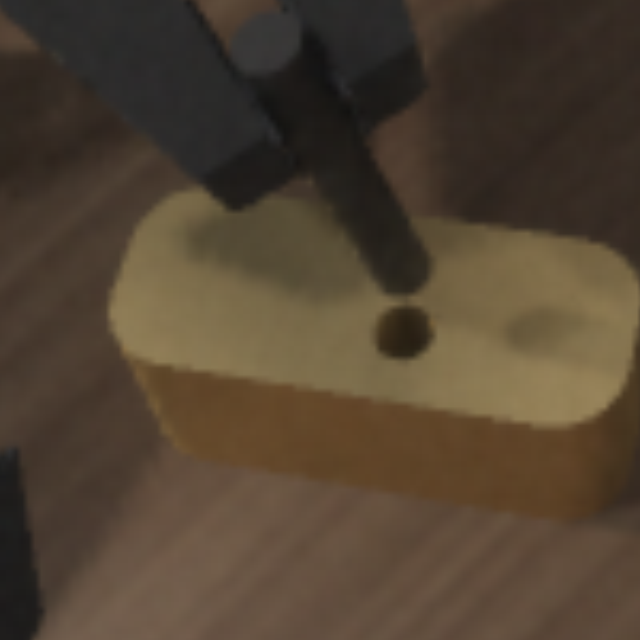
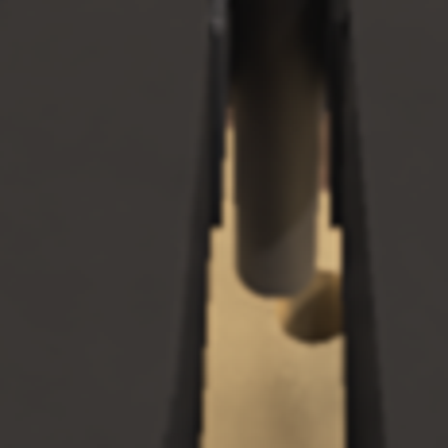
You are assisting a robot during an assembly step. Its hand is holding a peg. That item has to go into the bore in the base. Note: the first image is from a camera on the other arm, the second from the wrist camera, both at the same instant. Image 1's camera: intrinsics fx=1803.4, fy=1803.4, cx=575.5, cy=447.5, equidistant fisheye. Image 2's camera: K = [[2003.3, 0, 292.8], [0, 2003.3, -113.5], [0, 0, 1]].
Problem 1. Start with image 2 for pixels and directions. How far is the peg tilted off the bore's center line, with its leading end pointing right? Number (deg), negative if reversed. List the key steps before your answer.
Leading end at [275, 262]
30 mm back along its center line: [278, 39]
If it were straight, that would be at [204, 40]
The difference has a component of 70.2 px right
At about 14.58 px/mm, that's 70.2 / 14.58 = 4.8 mm
Its back end leans asin(4.8 / 30) = 9° that way, so its leading end points left
Final answer: -9
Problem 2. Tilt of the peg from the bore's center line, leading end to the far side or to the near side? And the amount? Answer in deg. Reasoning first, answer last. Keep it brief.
Leading end at [275, 262]
30 mm back along its center line: [278, 39]
If it were straight, that would be at [204, 40]
The difference has a component of 16.9 px to the near side
At about 11.5 px/mm, that's 16.9 / 11.5 = 1.5 mm
Its back end leans asin(1.5 / 30) = 3° that way, so its leading end points to the far side
Final answer: far side, 3°
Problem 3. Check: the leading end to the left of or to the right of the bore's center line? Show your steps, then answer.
Leading end at [275, 262], bore at [316, 306]
Gap along the axis ≈ 9.8 mm
Pushed straight in, it lands at [294, 322]
Its miss has a component of 25.6 px left
Scale that way ≈ 11.96 px/mm
Offset = 25.6 / 11.96 = 2.1 mm
Final answer: left
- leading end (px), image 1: [402, 270]
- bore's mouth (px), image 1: [404, 332]
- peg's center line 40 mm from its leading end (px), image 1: [284, 72]
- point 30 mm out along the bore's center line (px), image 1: [368, 181]
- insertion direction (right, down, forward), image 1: [0.04, 0.44, 0.90]
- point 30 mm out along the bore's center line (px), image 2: [255, 103]
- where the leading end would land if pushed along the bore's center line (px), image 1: [412, 316]
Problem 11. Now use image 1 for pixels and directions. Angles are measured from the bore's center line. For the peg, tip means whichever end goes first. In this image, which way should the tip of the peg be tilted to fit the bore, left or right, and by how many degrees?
Left, 9 degrees
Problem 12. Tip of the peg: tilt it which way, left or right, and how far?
9° to the left
